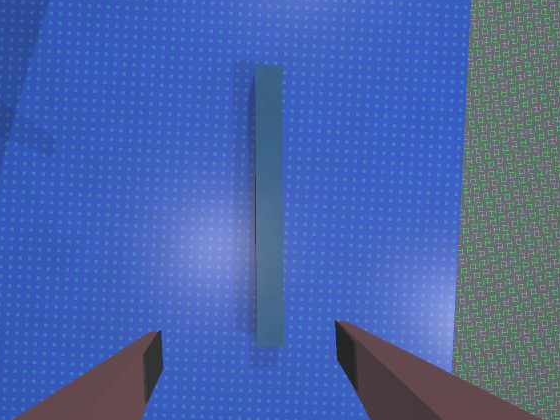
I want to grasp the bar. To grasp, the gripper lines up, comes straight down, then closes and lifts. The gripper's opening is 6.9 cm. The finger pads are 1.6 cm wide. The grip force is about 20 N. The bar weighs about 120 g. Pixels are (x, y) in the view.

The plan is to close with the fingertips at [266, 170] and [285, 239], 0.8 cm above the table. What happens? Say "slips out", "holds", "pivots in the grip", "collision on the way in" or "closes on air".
collision on the way in
